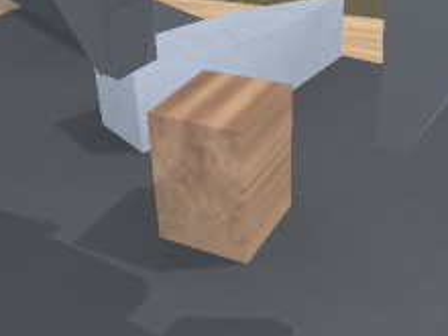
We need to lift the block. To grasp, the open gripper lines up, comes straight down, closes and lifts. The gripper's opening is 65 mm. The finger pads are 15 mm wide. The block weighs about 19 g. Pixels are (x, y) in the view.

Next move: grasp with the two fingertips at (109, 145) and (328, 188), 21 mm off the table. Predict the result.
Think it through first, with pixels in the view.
Way in: clear.
The fingers overlap it by 18 mm from their tips.
Width at the pads: 27 mm
Once gripped, the pads press on it head-on.
Weight: about 19 g
Center of mass: (224, 162), 5 mm horizontally from the middle of where it's gripped
The pads can hold that.
Answer: It's held firmly, and lifts cleanly.
